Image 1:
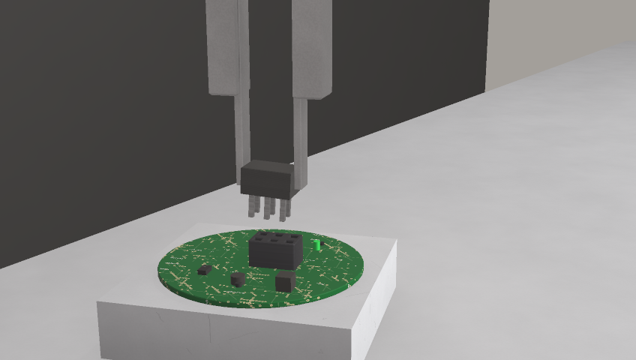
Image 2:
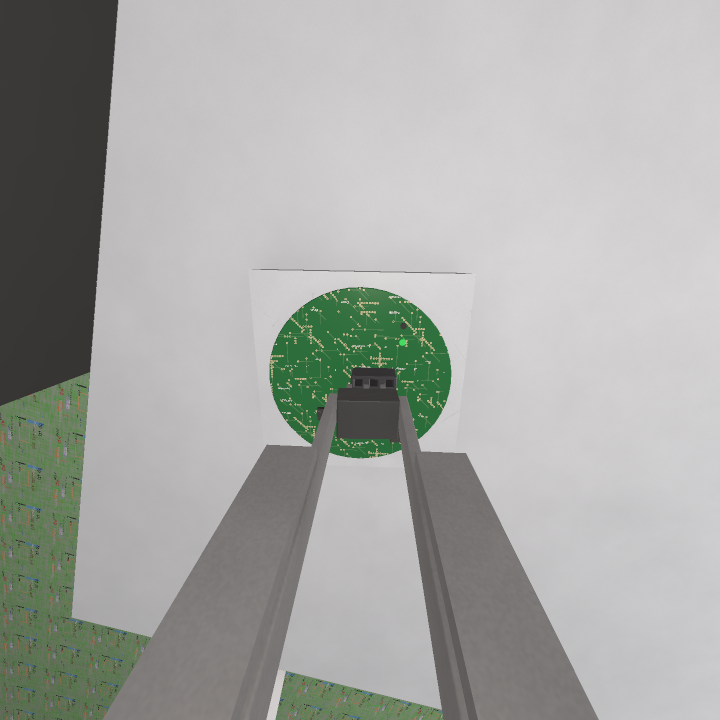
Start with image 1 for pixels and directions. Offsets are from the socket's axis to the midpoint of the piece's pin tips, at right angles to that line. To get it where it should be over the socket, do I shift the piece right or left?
right
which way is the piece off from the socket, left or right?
left
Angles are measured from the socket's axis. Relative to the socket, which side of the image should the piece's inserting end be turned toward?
Right
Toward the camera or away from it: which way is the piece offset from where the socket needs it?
Away
